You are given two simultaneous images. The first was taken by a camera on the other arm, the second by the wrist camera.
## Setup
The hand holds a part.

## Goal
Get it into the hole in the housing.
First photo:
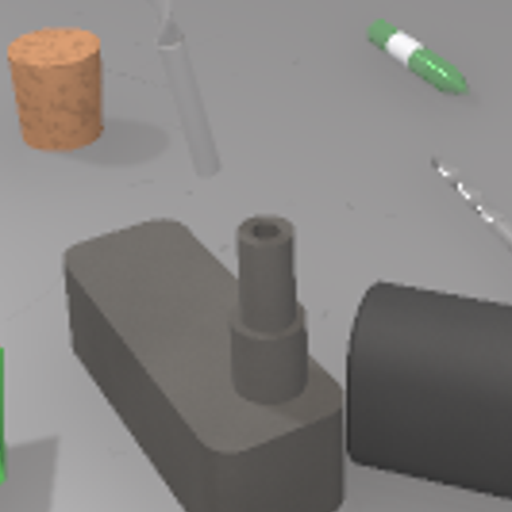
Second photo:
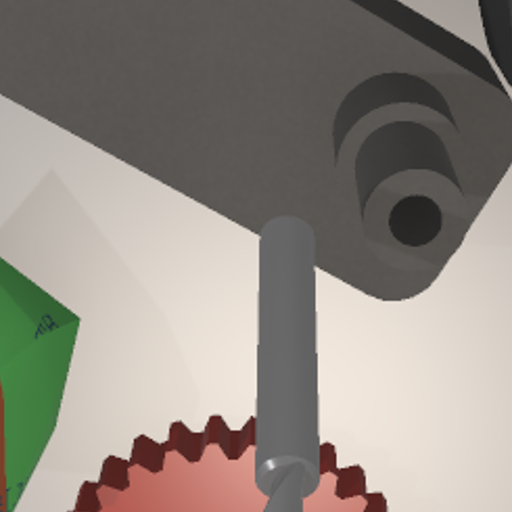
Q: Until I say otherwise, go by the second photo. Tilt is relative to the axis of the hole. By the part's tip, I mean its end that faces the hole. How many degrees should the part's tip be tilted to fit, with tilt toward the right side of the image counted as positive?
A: -2.4°
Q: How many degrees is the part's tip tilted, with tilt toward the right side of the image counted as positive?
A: 2.4°
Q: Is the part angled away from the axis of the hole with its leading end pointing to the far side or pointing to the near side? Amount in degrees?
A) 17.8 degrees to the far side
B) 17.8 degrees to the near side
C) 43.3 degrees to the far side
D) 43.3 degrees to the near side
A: B
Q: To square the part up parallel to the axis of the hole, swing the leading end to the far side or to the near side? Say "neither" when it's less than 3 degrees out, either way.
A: Far side
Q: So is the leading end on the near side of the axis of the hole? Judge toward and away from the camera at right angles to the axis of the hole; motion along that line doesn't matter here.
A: Yes
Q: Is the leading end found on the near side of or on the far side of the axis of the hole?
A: Near side
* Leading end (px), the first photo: (208,169)
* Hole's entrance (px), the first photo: (265,230)
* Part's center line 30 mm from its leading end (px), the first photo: (172,47)
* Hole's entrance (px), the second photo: (415,220)
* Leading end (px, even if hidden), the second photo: (286,234)
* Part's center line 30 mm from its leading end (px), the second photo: (287,464)
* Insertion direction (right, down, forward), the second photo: [0.00, -0.44, 0.90]
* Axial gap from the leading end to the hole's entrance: 8.5 mm
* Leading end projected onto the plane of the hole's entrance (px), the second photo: (286,207)
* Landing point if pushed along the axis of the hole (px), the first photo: (210,209)
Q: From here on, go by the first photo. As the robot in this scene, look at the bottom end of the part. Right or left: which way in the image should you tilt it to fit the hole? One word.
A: left
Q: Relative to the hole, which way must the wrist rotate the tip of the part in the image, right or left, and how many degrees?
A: Left, 9.4 degrees
